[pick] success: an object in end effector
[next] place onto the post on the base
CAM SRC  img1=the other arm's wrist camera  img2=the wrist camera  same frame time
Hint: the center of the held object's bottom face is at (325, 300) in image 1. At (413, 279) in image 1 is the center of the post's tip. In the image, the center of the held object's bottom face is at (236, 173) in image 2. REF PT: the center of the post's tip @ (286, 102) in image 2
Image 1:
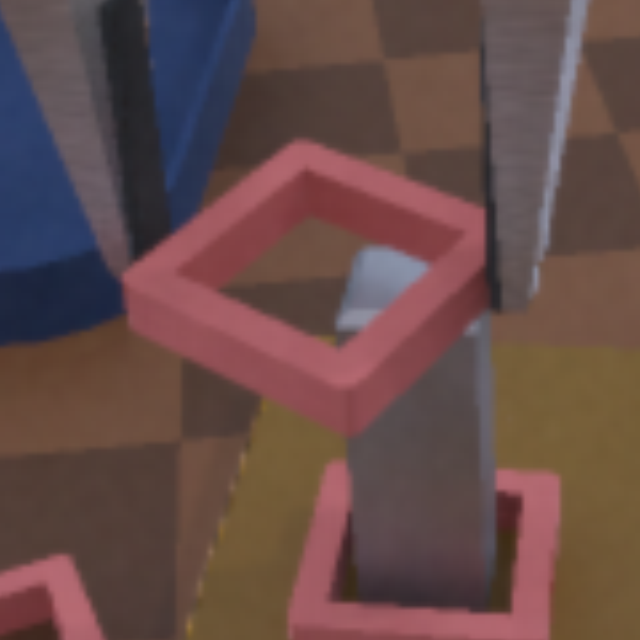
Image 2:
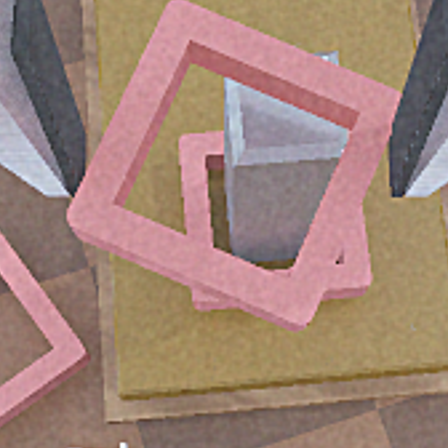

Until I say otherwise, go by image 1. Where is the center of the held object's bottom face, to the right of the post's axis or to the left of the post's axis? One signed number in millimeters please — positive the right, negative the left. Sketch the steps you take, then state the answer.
Lower end at (325, 300), post at (413, 279)
Gap along the axis ≈ 5.1 mm
Pushed straight on, it lands at (328, 334)
Its miss has a component of 88.4 px to the left
Scale that way ≈ 7.75 px/mm
Offset = 88.4 / 7.75 = 11.4 mm
Answer: -11.4

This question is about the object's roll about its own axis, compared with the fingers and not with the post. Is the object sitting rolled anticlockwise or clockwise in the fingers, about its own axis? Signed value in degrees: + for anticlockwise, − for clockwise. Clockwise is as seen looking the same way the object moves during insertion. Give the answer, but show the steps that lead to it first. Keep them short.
Across its lower end, its midline runs from (218, 252) to (444, 353)
Square in the fingers, that would run from (190, 285) to (467, 316)
So it's rolled about 24° clockwise
Answer: -24

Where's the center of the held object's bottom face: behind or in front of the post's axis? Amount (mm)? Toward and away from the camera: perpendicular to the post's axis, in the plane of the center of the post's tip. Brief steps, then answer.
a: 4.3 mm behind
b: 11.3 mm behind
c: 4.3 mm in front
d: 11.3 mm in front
Image 1: lower end at (325, 300), post at (413, 279)
Image 2: lower end at (236, 173), post at (286, 102)
Let g be the gap along the axis, d the offset away from image 1's camera, and s the offset to the right in image 1
s ≈ -11.4 mm
In image 1 it looks -2.1 mm out along the axis: 0.84 g + 0.55 d + 0.02 s = -2.1
In image 2 it looks -10.9 mm out along the axis: 0.46 g + 0.82 d + 0.35 s = -10.9
Solving: g = 5.2 mm, d = -11.3 mm
Answer: d

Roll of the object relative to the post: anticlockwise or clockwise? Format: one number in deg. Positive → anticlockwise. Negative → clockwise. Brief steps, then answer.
Across its lower end, its midline runs from (218, 252) to (444, 353)
Matched to the post, that would run from (186, 294) to (469, 308)
So it's rolled about 29° clockwise
Answer: -29

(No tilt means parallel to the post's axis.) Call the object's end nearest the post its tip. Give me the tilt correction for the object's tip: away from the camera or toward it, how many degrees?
Toward the camera, 6°

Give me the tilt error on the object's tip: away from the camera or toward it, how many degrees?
Away from the camera, 6°
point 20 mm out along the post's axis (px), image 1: (405, 146)
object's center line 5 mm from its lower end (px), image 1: (322, 269)
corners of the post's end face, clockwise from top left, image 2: (235, 63), (327, 56), (339, 141), (244, 149)
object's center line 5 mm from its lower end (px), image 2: (237, 163)
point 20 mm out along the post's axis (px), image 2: (295, 32)
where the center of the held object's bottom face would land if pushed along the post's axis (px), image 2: (236, 187)
